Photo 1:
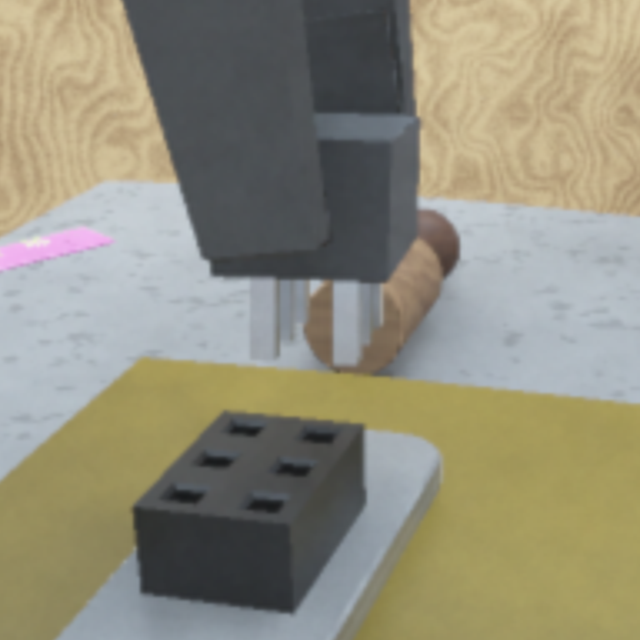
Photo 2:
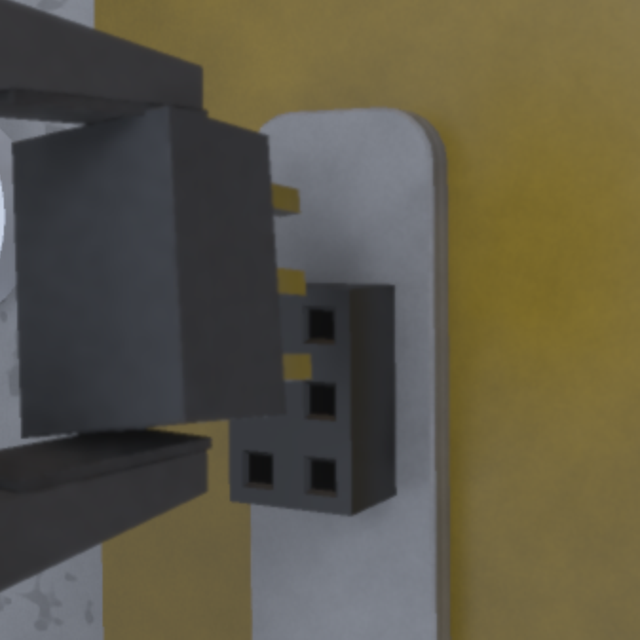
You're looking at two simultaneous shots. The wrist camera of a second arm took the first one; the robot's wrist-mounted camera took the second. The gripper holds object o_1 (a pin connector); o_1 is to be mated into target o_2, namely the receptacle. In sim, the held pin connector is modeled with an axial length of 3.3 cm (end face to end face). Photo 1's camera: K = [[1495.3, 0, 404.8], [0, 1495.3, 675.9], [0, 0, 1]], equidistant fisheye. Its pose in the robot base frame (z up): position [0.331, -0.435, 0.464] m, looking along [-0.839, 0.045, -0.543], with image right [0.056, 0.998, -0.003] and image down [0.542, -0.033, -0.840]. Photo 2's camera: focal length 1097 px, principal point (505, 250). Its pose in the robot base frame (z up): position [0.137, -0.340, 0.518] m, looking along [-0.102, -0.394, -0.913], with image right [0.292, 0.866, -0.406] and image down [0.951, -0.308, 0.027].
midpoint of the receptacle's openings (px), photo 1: (253, 462)
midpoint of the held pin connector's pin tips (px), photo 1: (320, 340)
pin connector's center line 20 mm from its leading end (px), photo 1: (321, 211)
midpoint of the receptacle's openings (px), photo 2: (287, 398)
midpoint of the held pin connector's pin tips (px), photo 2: (260, 289)
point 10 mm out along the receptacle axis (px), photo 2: (248, 408)
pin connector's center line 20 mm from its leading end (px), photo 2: (167, 281)
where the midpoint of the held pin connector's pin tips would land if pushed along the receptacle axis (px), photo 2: (311, 284)
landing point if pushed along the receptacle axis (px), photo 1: (322, 418)
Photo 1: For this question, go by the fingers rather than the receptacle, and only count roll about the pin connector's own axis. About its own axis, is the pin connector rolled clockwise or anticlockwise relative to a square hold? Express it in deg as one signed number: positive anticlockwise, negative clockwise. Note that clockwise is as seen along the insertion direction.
+8
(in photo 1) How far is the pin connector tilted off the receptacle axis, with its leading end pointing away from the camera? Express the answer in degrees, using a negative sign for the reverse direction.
-6
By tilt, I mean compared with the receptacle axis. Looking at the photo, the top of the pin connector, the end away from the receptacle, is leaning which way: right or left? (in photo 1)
right
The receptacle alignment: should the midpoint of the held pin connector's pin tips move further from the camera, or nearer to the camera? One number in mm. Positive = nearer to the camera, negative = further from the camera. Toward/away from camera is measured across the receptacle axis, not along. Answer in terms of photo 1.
+15.6
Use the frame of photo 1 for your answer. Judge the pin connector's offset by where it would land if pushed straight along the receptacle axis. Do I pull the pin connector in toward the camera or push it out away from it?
Pull it in toward the camera, 15.6 mm.
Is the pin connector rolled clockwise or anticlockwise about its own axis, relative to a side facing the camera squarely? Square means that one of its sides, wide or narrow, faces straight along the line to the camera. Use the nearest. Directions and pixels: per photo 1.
clockwise
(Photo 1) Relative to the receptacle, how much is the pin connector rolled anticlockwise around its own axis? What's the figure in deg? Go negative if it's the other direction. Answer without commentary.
+8
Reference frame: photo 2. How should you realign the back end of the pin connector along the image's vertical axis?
Tilt it down
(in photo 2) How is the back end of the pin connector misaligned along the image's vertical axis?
Tilted up
